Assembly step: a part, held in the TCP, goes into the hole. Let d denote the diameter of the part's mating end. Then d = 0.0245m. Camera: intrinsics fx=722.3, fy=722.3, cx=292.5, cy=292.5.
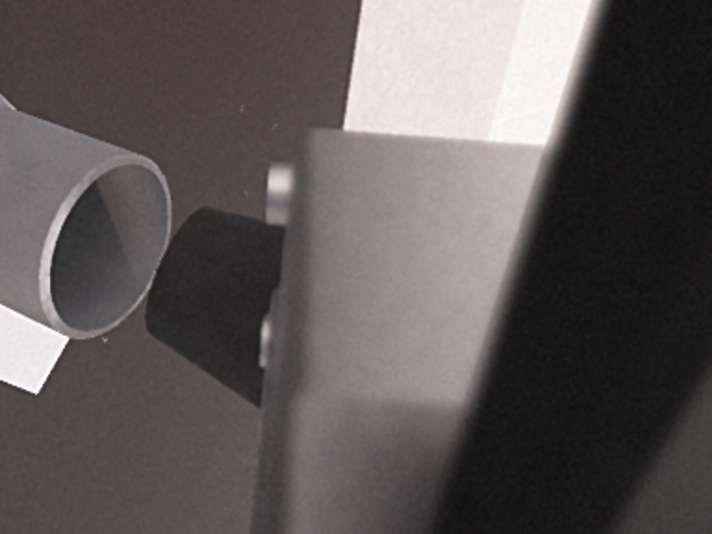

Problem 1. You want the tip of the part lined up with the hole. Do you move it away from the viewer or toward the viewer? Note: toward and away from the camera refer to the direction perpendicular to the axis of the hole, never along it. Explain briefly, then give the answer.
Tip at (183, 271), hole at (114, 249)
Gap along the axis ≈ 11.9 mm
Pushed straight in, it lands at (113, 242)
Its miss has a component of 3.4 px toward the viewer
Scale that way ≈ 4.16 px/mm
Offset = 3.4 / 4.16 = 0.8 mm
Answer: away

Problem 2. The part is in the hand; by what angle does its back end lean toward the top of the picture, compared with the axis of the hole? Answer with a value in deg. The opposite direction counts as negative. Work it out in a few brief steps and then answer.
Tip at (183, 271)
10 mm back along its center line: (249, 301)
If it were straight, that would be at (246, 298)
The difference has a component of 2.0 px toward the bottom of the picture
At about 7.67 px/mm, that's 2.0 / 7.67 = 0.3 mm
Its back end leans asin(0.3 / 10) = 2° that way, so its tip points toward the top of the picture
Answer: -2

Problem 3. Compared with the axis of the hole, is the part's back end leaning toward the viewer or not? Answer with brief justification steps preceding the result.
If it were straight, the part would be seen about 61° from end-on
It's seen about 71° from end-on
Its back end leans 71 - 61 = 10° away from the viewer, so its tip points toward the viewer
Answer: no

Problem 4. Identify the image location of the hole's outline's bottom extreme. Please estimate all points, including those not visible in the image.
(79, 330)

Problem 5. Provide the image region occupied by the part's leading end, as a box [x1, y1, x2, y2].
[145, 206, 217, 335]

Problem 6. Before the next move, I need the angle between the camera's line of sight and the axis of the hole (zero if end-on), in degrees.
56

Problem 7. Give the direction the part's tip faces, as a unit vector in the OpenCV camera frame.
[-0.90, -0.40, 0.18]

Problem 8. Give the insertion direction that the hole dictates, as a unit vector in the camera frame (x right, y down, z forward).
[-0.87, -0.35, 0.35]

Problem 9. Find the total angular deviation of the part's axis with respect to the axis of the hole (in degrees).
10
